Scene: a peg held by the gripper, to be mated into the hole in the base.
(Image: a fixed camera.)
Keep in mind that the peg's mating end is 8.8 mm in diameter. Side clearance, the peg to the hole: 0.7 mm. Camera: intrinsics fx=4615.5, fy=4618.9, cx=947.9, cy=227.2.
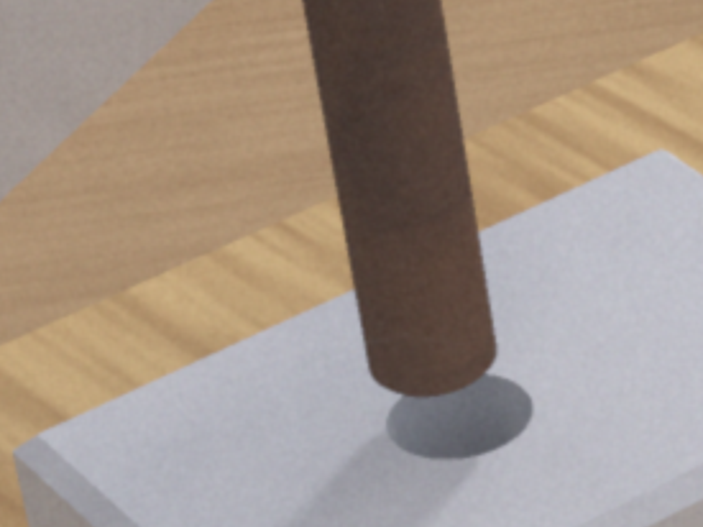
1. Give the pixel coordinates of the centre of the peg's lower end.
(433, 362)
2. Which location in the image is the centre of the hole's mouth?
(459, 415)
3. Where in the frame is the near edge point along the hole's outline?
(466, 458)
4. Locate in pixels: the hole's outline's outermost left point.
(386, 427)
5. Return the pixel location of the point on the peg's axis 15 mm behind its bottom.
(402, 178)
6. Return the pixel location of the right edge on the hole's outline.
(532, 404)
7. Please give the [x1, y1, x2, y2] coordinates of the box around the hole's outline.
[386, 373, 533, 459]
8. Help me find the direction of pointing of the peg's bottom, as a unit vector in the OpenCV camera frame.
[0.07, 0.82, 0.56]
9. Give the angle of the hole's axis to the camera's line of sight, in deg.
55
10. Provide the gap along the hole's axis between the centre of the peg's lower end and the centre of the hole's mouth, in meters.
0.0055
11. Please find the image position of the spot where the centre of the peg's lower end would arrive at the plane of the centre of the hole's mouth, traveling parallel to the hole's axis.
(444, 428)
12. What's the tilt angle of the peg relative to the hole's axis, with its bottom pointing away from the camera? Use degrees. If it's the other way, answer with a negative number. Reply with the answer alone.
1
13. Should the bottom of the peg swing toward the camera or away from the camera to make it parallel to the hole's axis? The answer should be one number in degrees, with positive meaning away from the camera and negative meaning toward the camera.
-1
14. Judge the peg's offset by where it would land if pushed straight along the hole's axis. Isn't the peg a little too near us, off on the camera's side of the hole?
Yes
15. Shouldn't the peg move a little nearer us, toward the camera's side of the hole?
No
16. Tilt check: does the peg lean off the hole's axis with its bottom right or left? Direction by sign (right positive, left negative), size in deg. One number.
1
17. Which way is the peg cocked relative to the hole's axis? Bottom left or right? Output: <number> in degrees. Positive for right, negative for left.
1
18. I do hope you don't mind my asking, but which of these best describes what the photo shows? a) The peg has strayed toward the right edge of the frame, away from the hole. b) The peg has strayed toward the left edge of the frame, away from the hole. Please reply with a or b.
b
